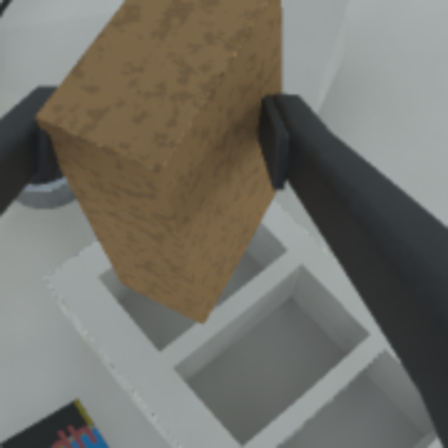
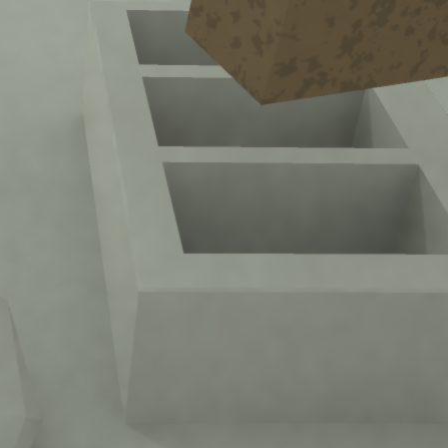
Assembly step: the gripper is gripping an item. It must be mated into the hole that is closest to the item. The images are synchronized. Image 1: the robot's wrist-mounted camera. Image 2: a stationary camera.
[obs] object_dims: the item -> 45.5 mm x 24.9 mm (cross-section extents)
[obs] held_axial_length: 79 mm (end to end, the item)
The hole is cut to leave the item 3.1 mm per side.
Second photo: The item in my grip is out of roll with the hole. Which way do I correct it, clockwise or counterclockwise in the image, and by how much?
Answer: Clockwise, by 21.8°.
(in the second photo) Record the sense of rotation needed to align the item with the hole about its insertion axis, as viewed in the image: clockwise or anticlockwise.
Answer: clockwise
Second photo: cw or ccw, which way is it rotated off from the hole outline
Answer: ccw
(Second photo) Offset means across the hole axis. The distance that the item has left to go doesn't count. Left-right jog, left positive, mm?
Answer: -1.7 mm
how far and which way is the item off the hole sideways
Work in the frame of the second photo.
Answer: 1.7 mm left
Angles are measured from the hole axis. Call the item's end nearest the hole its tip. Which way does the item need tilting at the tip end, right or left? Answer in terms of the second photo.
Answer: Right
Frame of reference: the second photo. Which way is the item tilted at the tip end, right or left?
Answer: Left
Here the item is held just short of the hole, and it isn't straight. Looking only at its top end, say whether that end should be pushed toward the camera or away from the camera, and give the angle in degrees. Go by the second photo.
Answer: Away from the camera, 1.7°
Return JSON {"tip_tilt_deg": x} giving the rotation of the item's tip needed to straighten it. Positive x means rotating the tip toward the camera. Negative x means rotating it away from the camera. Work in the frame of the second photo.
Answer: {"tip_tilt_deg": 1.7}
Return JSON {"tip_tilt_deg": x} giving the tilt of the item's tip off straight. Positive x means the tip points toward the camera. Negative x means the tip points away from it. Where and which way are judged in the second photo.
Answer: {"tip_tilt_deg": -1.7}
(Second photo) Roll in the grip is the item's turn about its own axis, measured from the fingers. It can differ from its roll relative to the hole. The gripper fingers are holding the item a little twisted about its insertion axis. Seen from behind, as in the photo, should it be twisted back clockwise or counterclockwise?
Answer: Counterclockwise
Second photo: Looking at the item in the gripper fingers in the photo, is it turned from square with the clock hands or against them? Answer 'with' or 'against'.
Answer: with
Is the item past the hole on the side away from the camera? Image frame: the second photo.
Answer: Yes
